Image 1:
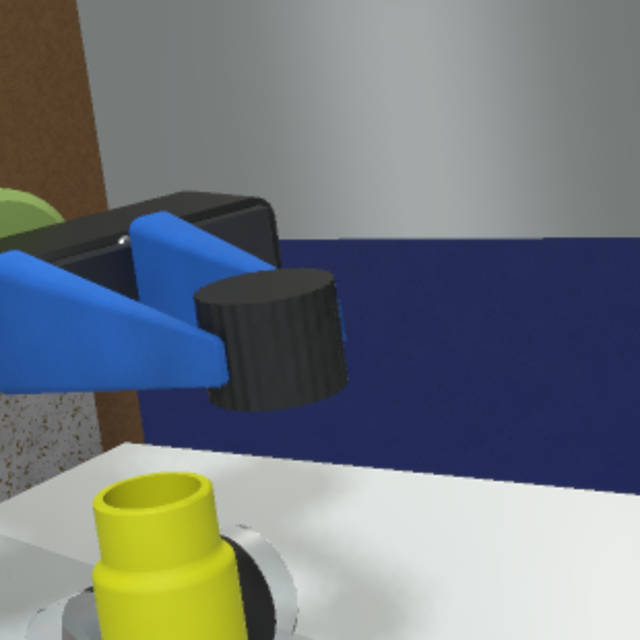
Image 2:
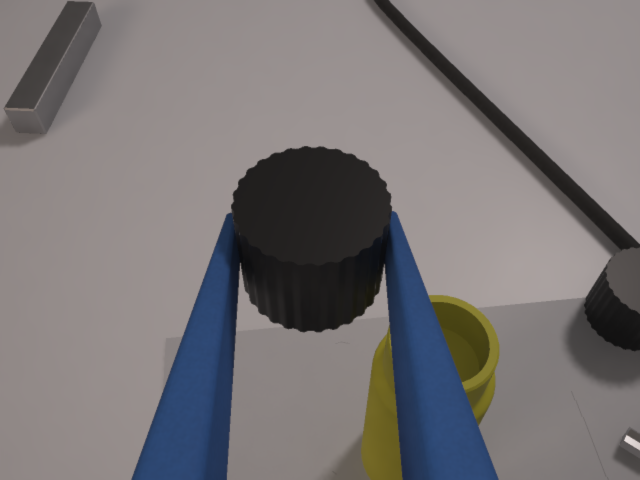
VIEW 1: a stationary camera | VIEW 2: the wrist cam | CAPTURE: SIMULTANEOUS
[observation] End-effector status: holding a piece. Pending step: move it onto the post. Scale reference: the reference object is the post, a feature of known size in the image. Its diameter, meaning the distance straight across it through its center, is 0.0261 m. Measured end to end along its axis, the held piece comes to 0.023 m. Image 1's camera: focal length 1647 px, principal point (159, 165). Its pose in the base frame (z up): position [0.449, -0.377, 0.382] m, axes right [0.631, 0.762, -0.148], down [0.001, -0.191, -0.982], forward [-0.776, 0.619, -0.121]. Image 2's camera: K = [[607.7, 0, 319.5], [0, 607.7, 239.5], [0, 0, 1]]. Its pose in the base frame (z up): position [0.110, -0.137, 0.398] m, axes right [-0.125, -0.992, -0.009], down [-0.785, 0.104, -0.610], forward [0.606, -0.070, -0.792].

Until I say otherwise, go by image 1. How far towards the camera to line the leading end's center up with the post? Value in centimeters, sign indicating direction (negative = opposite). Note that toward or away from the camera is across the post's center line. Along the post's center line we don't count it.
0.8
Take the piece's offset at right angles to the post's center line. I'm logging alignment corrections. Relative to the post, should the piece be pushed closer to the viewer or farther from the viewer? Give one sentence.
It should be pushed closer to the viewer.
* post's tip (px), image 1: (151, 491)
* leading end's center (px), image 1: (278, 389)
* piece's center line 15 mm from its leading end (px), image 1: (268, 322)
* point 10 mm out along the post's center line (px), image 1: (145, 446)
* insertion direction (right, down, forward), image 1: [0.15, 0.98, 0.12]
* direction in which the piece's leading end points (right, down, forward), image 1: [0.15, 0.98, 0.14]
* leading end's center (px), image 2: (312, 271)
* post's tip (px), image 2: (443, 341)
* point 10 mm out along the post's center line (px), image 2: (450, 319)
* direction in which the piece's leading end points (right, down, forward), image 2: [0.00, 0.63, 0.78]
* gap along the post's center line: 1.6 cm
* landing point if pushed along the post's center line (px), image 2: (313, 309)
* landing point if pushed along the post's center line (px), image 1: (288, 458)
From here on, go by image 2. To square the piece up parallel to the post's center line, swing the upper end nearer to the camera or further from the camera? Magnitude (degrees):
nearer, 1°
